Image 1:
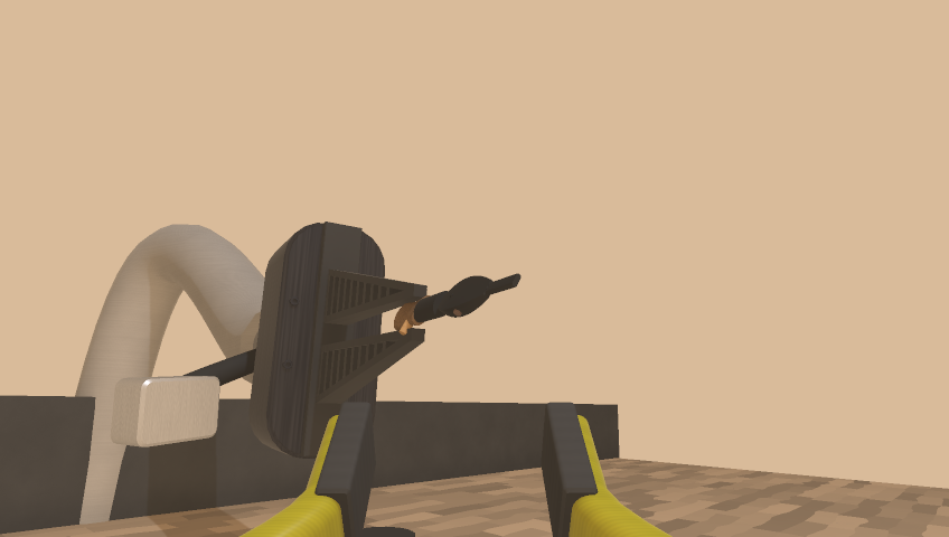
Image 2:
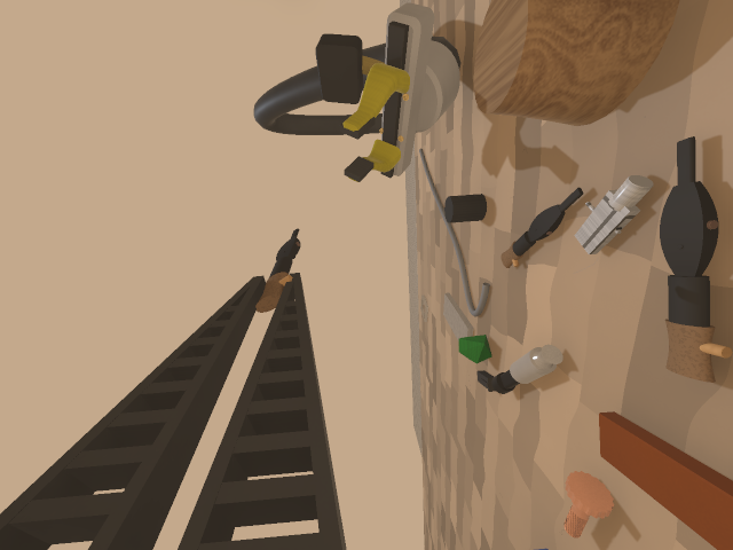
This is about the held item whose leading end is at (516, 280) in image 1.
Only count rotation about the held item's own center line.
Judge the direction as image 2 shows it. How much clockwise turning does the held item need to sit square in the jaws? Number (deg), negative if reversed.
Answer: 28.8
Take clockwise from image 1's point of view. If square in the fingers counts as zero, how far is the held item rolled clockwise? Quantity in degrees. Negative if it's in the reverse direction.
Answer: 28.8
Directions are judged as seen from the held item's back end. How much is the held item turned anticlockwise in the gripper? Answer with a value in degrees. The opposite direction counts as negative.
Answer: 28.8
